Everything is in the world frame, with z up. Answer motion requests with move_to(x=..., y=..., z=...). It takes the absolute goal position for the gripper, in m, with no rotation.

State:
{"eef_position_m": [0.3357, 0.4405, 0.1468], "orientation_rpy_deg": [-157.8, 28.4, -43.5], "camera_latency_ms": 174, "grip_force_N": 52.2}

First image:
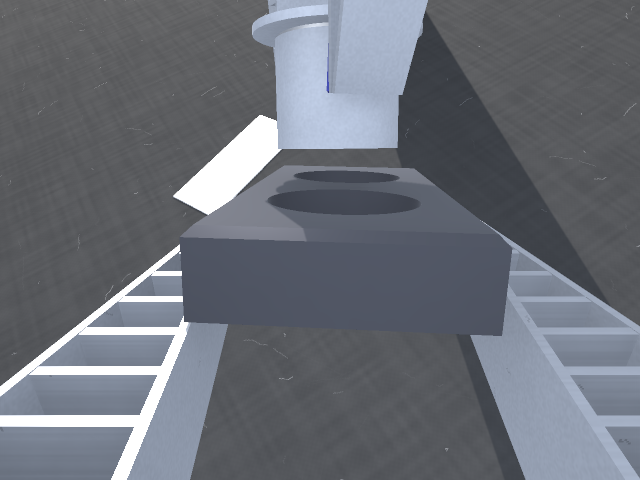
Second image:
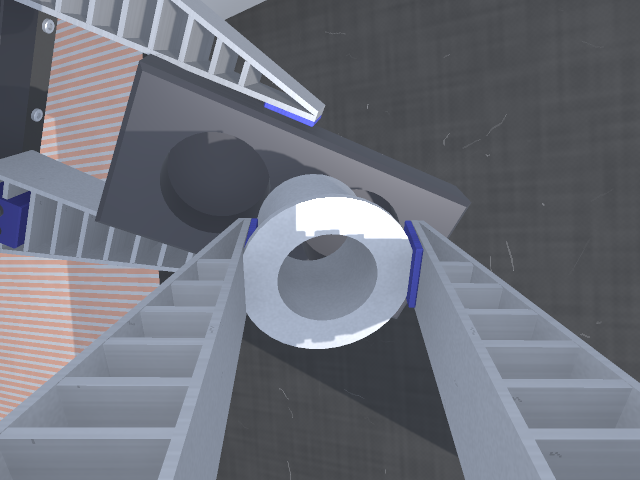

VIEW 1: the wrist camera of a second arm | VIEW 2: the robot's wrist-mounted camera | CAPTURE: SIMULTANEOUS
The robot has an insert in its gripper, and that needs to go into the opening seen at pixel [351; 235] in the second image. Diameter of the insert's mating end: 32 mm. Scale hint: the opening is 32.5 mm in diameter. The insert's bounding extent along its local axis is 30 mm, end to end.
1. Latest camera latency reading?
174 ms
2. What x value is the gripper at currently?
0.3357 m
